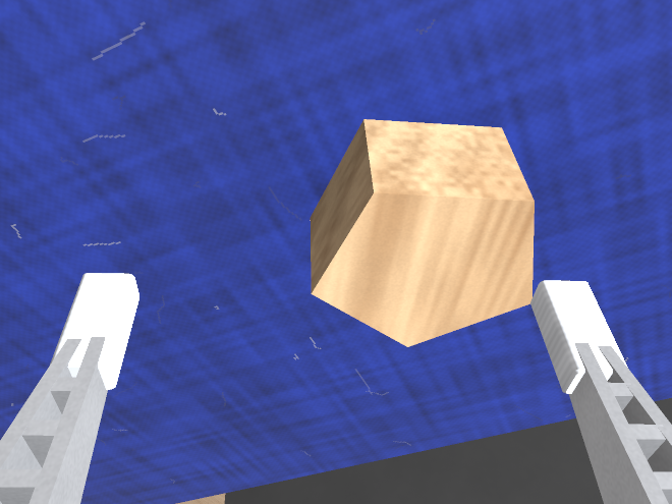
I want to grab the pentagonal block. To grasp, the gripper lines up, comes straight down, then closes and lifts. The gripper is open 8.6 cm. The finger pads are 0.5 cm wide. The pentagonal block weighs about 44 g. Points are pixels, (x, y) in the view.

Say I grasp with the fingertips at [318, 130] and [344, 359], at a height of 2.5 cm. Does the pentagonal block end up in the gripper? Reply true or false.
false
